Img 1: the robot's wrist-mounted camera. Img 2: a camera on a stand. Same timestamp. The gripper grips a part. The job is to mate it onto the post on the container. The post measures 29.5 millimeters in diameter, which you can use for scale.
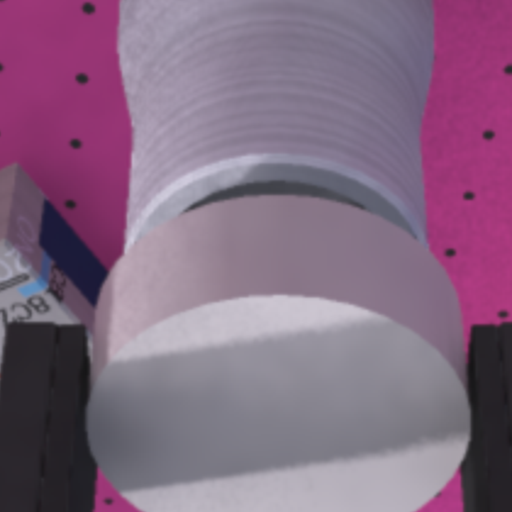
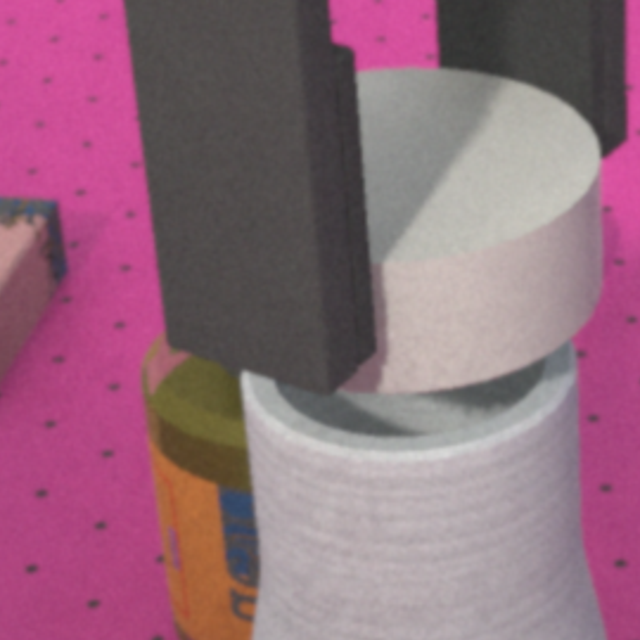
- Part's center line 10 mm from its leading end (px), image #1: (279, 411)
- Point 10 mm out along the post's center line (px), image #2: (402, 261)
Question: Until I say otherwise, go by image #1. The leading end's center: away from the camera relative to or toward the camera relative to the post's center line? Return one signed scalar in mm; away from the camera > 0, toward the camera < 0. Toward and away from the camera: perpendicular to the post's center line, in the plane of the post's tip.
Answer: -0.1
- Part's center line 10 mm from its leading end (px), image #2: (397, 185)
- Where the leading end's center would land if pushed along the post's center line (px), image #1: (278, 276)
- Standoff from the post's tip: 7.4 mm
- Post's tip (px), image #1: (277, 277)
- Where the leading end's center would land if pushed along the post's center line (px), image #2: (409, 358)
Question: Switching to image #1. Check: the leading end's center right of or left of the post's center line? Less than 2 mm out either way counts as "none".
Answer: none
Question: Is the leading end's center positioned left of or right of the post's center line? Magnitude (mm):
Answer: Right, 0.2 mm
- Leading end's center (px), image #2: (404, 286)
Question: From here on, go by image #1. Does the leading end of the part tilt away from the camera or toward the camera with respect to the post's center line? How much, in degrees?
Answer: 0 degrees
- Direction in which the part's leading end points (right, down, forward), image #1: [-0.02, -0.78, 0.63]
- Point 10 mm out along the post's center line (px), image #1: (277, 352)
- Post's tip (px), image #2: (409, 359)
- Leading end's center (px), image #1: (279, 331)
